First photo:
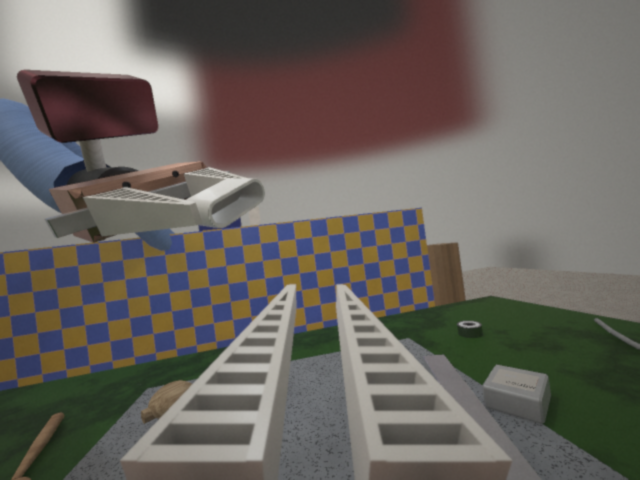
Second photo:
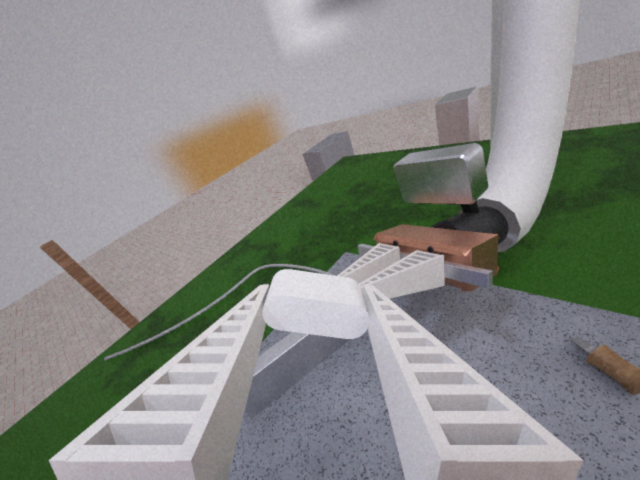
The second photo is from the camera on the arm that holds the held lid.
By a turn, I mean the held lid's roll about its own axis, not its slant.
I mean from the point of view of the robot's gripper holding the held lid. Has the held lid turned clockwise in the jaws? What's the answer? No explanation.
Yes

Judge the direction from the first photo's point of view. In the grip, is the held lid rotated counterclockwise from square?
Yes

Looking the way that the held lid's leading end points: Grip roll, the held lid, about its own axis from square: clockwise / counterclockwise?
Clockwise
